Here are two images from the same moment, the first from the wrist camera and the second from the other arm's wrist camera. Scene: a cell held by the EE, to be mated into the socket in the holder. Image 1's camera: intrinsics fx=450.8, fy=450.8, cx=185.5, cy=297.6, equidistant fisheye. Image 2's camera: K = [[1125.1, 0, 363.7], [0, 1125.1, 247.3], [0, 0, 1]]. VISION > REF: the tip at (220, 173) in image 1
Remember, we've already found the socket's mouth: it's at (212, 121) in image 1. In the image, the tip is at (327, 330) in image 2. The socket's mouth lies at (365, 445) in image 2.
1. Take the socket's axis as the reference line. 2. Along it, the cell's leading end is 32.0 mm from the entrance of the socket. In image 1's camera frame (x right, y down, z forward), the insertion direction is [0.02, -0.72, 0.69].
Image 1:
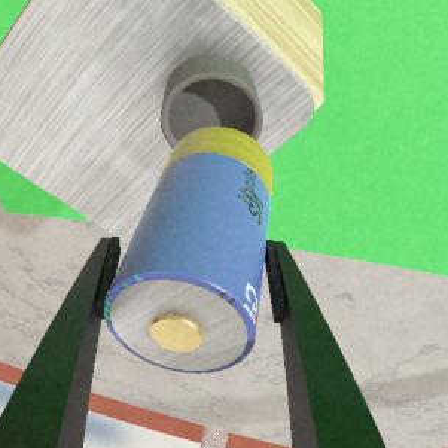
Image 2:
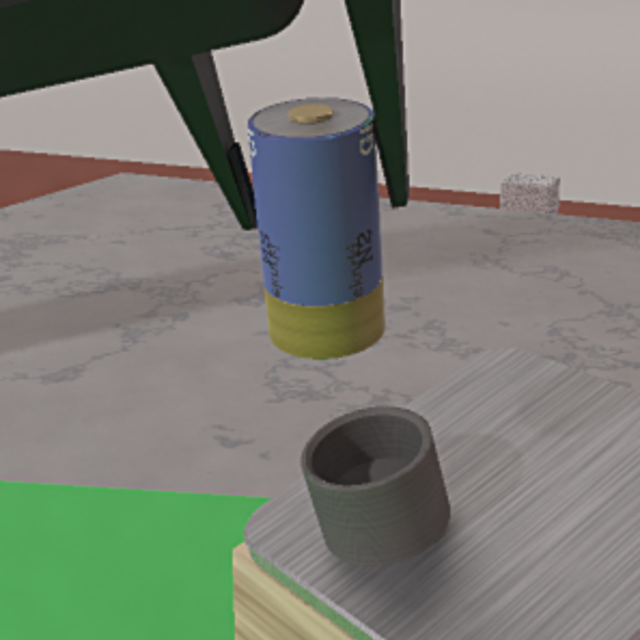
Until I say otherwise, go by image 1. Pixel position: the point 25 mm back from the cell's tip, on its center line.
(203, 235)

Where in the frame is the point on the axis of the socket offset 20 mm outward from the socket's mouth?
(213, 150)

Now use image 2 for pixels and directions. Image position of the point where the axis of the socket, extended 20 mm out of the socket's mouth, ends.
(345, 374)

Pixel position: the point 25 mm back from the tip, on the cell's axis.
(319, 228)

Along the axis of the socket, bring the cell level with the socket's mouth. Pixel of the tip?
(360, 445)

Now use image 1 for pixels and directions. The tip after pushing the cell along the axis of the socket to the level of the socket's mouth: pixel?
(216, 121)

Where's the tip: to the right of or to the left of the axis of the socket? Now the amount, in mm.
1.3 mm right

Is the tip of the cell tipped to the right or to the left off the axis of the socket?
Right

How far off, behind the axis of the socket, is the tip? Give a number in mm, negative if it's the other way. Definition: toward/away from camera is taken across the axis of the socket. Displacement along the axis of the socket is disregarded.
0.1

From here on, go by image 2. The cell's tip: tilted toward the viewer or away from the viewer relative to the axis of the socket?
Away

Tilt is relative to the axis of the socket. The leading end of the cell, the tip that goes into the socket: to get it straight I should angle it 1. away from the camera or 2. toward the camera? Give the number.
2

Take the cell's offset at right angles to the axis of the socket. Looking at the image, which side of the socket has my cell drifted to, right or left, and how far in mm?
Left, 1.2 mm

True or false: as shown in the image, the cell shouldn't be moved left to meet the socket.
True
